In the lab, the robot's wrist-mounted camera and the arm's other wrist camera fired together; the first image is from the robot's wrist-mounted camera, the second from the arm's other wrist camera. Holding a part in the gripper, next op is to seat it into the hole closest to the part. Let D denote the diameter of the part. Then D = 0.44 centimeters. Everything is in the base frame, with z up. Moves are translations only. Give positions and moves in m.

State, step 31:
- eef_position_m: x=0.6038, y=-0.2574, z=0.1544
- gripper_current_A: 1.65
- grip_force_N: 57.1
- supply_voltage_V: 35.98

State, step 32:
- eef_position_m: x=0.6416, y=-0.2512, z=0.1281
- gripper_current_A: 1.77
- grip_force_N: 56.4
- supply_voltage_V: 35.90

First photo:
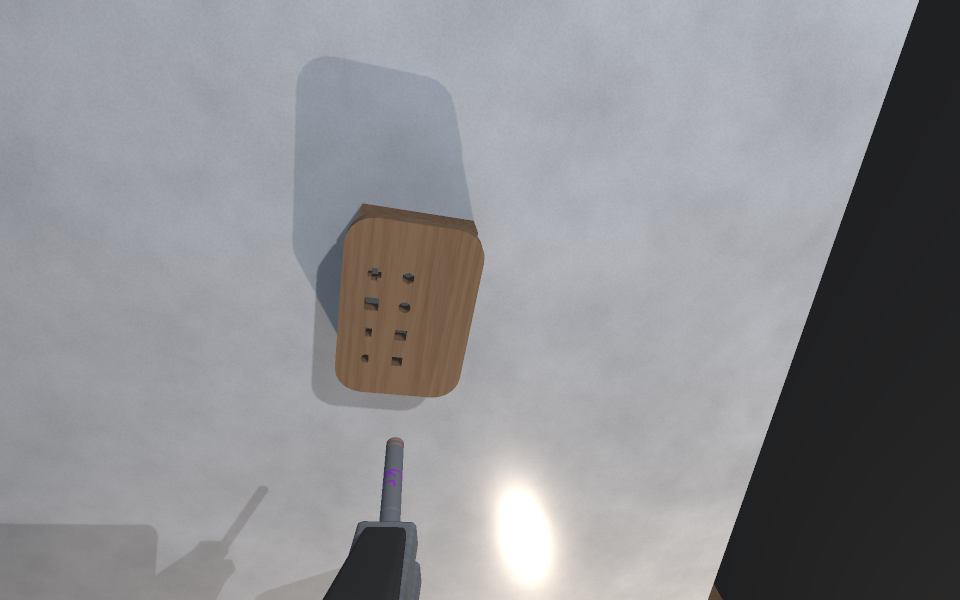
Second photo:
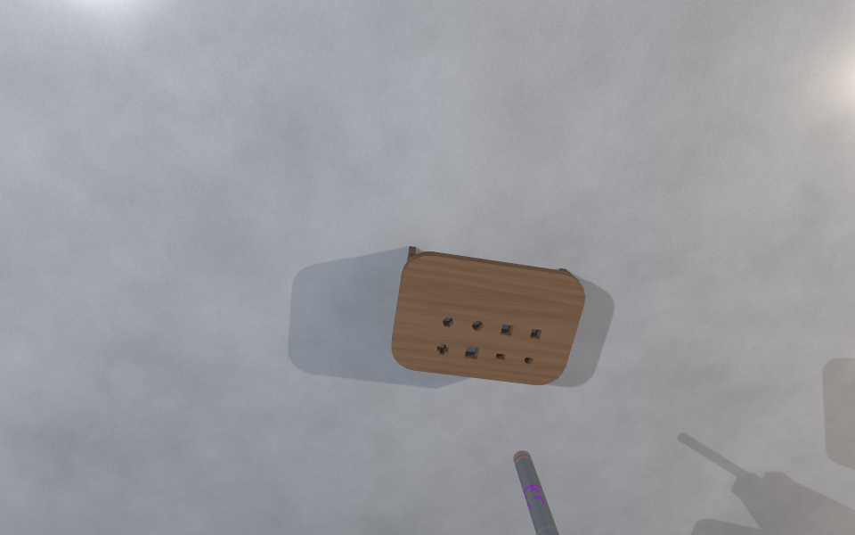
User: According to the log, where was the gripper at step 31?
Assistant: x=0.6038, y=-0.2574, z=0.1544
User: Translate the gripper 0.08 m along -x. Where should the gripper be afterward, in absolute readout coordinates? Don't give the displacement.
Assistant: x=0.5616, y=-0.2512, z=0.1281
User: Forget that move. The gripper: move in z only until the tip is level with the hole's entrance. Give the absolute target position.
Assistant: x=0.6416, y=-0.2512, z=0.0528
